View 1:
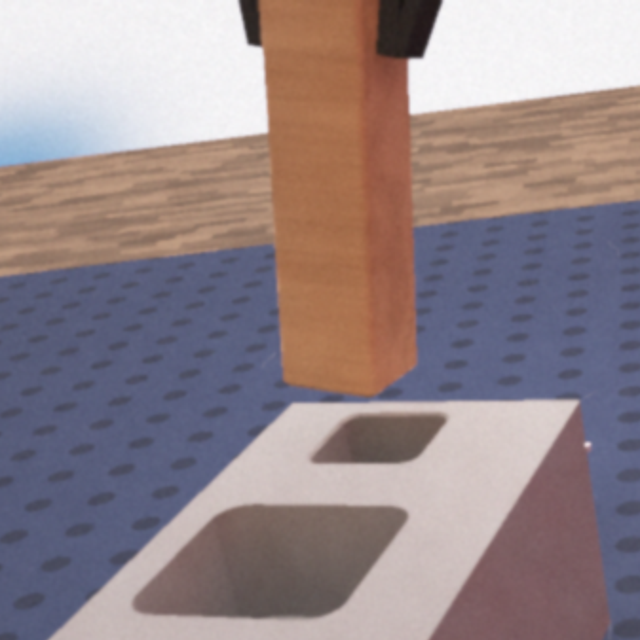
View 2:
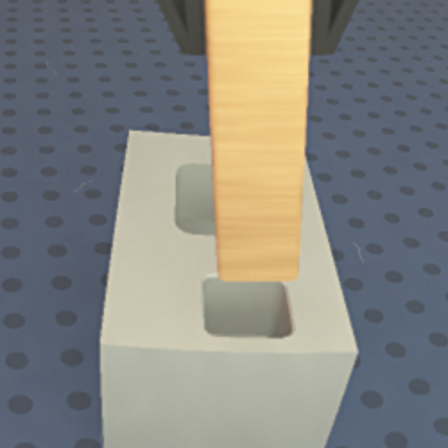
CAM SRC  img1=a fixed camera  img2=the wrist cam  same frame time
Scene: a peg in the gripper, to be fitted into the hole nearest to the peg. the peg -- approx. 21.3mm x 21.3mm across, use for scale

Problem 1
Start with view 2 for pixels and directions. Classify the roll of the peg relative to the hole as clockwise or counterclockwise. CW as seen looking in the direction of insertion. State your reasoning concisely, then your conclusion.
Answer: Across its leading end, its midline runs from (222, 255) to (293, 255)
Matched to the hole, that would run from (222, 257) to (292, 253)
So it's rolled about 5° clockwise
So: Clockwise

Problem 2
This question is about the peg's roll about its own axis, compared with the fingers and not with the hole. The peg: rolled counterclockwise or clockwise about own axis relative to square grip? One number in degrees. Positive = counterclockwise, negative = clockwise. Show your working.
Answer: Across its leading end, its midline runs from (222, 255) to (293, 255)
Square in the fingers, that would run from (222, 255) to (293, 255)
So it's rolled about 0°
So: 0

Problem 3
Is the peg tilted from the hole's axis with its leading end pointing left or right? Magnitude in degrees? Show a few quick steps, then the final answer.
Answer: Leading end at (258, 255)
50 mm back along its center line: (258, 102)
If it were straight, that would be at (284, 95)
The difference has a component of 24.9 px left
At about 4.28 px/mm, that's 24.9 / 4.28 = 5.8 mm
Its rear end leans asin(5.8 / 50) = 7° that way, so its leading end points right
So: Right, 7 deg

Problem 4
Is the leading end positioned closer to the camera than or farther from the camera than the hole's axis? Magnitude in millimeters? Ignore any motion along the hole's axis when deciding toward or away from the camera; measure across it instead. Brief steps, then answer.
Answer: View 2: leading end at (258, 255), hole at (246, 304)
View 1: leading end at (351, 376), hole at (379, 437)
Let g be the gap along the axis, d the offset away from view 2's camera, and s the offset to the right in view 2
s ≈ 0.8 mm
In view 2 it looks 14.0 mm out along the axis: 0.71 g + 0.7 d = 14.0
In view 1 it looks 13.3 mm out along the axis: 0.92 g - 0.31 d + 0.24 s = 13.3
Solving: g = 15.6 mm, d = 4.1 mm
So: Farther, 4.1 mm

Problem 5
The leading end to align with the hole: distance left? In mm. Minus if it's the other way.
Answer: +0.8

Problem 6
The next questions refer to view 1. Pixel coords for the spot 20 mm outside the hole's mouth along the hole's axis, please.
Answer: (361, 349)

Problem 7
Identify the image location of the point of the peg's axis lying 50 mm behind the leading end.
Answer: (340, 132)

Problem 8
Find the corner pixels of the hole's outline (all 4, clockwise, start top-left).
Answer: (349, 413), (451, 412), (411, 462), (303, 462)

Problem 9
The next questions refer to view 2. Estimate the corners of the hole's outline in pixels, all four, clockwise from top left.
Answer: (202, 274), (284, 277), (294, 336), (204, 334)

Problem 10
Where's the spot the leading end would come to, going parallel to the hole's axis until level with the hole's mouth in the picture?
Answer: (251, 295)

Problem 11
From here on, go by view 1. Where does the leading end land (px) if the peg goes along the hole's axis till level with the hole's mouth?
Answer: (365, 444)

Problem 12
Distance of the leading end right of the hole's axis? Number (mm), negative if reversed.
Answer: -3.1
